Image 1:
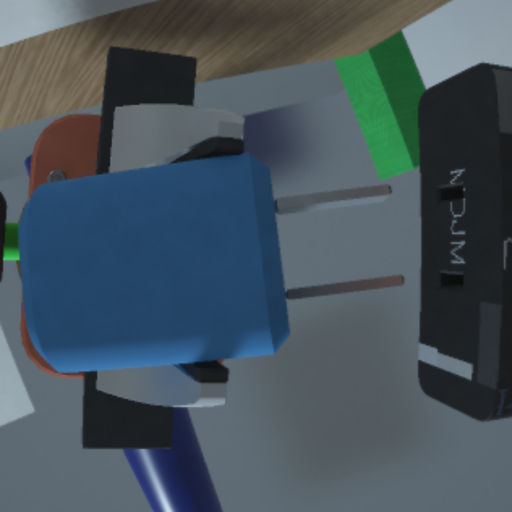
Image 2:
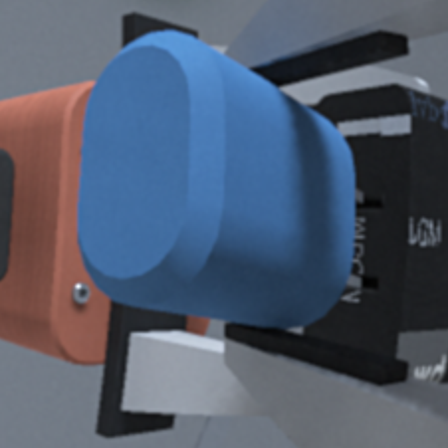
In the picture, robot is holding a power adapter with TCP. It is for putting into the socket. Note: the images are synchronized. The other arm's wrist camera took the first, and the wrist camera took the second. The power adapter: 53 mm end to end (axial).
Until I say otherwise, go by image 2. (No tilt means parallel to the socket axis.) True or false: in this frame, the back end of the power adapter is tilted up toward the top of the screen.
True
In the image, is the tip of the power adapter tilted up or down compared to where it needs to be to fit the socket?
down
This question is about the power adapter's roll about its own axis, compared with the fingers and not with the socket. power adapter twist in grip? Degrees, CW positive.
-4°
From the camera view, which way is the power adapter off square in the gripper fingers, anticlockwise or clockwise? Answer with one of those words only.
anticlockwise
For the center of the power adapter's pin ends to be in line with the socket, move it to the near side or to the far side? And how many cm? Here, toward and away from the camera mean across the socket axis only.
0.23 cm to the far side
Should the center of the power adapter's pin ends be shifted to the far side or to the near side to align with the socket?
far side
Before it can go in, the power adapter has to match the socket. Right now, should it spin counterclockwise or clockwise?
clockwise
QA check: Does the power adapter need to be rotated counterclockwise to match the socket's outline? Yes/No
No
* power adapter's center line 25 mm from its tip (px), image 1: (222, 257)
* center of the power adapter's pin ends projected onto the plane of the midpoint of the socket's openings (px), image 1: (442, 236)
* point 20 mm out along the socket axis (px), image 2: (284, 236)
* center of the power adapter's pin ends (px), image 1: (394, 236)
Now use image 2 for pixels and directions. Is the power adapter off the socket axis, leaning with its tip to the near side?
no
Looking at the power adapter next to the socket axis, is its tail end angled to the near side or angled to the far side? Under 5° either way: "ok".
near side
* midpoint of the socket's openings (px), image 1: (450, 236)
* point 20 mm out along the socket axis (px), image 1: (321, 236)
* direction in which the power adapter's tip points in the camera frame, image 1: [0.99, -0.12, -0.11]
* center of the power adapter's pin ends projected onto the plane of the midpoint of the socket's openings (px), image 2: (375, 243)
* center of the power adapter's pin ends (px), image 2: (345, 241)
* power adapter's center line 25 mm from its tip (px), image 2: (269, 210)
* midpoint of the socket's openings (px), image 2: (364, 242)
